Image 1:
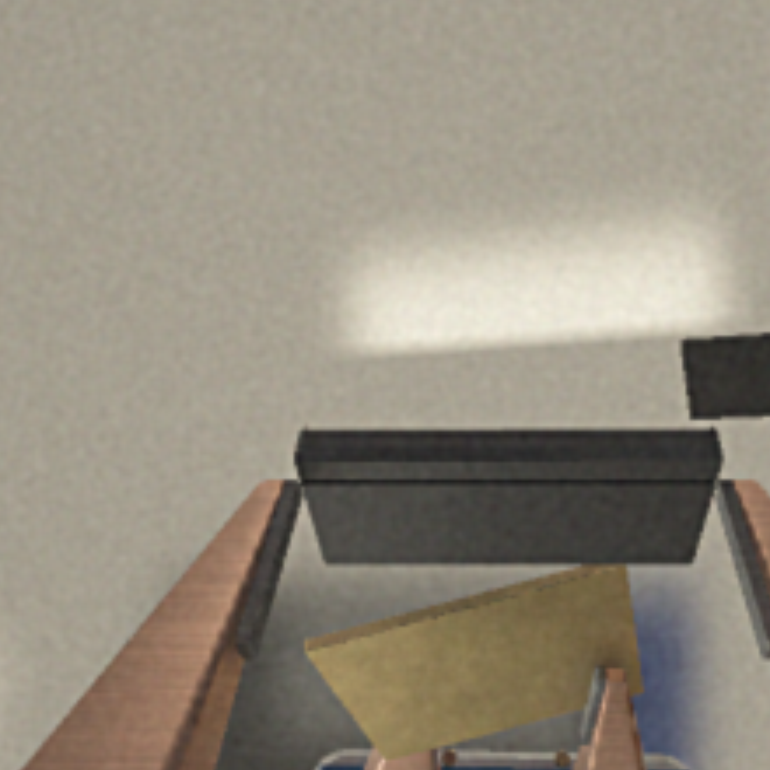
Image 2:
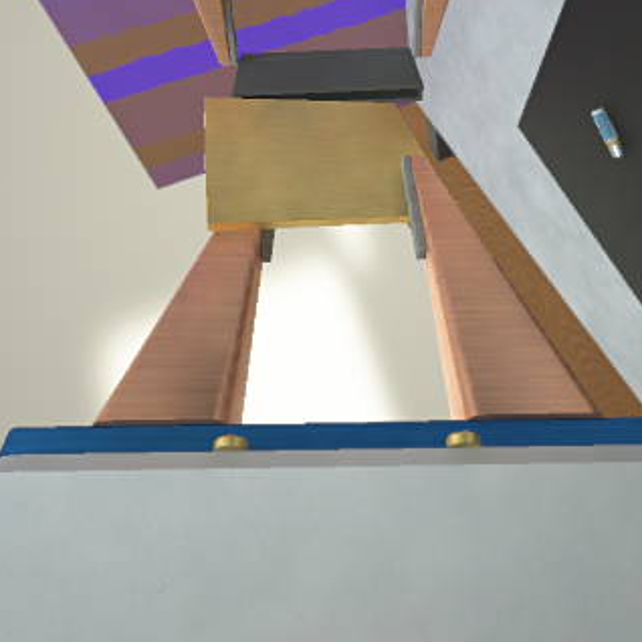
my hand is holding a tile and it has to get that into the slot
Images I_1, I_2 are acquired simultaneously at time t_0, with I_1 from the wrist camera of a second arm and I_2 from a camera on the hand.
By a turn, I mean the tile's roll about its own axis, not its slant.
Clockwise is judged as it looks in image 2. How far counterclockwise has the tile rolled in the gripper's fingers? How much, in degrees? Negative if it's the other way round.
-11.2
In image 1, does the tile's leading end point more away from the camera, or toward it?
toward
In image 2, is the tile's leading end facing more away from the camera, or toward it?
away
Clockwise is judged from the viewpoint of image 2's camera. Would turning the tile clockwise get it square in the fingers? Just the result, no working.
no
